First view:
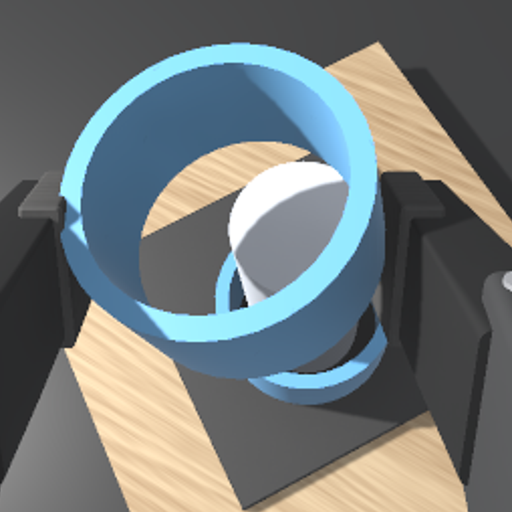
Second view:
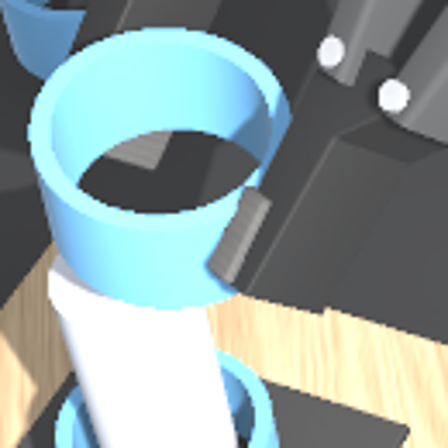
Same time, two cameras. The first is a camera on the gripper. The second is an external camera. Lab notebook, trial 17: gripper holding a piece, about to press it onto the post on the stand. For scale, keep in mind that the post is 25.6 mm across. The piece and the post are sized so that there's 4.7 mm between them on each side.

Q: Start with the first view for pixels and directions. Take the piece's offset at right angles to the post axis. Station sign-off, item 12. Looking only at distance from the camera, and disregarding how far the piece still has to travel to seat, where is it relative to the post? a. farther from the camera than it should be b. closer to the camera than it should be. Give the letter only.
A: b
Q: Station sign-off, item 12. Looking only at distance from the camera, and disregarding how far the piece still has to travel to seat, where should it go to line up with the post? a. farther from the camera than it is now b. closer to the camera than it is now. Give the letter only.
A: a
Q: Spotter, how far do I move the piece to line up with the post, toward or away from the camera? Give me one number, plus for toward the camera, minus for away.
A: -8 mm
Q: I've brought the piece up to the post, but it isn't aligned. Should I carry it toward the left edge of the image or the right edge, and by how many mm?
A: The right edge, 9 mm
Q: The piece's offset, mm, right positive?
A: -9 mm
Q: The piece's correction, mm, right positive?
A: 9 mm
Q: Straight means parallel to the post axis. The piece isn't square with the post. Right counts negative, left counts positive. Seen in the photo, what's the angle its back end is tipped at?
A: 8°
